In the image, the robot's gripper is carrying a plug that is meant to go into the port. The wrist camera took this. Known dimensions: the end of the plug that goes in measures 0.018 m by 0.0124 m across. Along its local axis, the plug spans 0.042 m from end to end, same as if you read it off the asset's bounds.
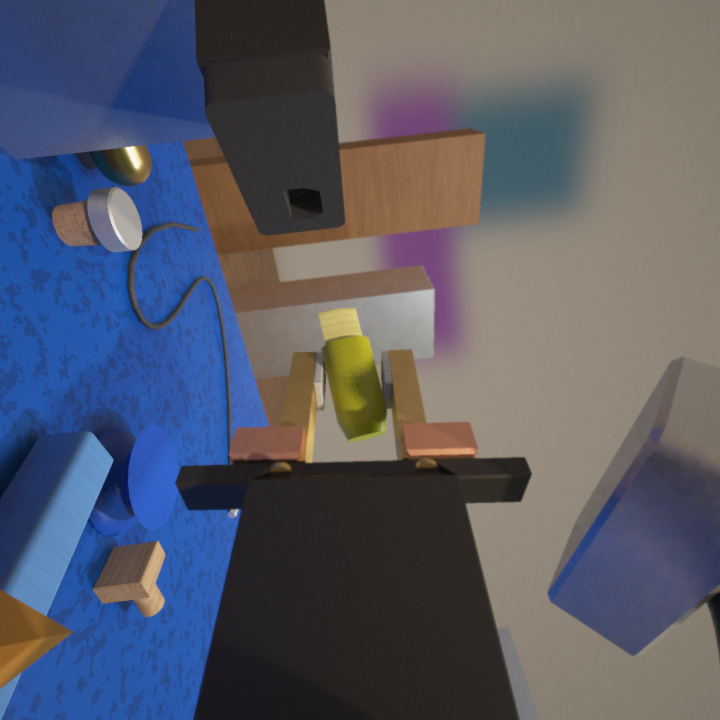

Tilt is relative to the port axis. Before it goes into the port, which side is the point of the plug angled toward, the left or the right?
It's angled toward the left.

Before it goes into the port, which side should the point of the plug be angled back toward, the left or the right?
It should be angled back toward the right.

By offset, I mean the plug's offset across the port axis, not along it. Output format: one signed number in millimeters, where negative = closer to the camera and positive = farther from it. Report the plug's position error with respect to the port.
2

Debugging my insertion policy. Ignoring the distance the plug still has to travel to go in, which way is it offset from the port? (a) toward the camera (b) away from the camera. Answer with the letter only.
b

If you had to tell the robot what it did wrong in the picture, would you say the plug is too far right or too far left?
I'd say it's too far right.

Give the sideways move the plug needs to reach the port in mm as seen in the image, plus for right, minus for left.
-8 mm

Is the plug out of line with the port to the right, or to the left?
right
